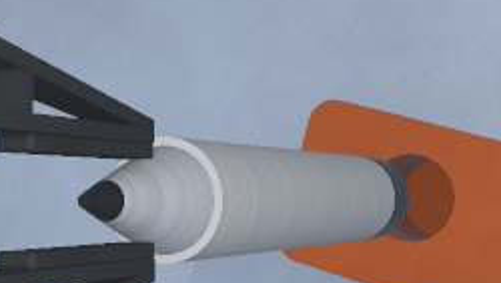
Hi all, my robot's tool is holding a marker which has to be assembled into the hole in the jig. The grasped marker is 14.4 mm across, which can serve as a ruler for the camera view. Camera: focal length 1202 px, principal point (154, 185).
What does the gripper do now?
It's lined up and straight, so slide it straight in.
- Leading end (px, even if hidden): (369, 198)
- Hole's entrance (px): (410, 197)
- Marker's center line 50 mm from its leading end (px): (270, 199)
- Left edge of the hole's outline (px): (367, 197)
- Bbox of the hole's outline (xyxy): [367, 154, 454, 241]
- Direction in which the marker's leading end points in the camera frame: [0.44, 0.01, 0.90]
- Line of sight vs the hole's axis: 14°
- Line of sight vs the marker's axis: 16°
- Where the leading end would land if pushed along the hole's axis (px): (410, 197)
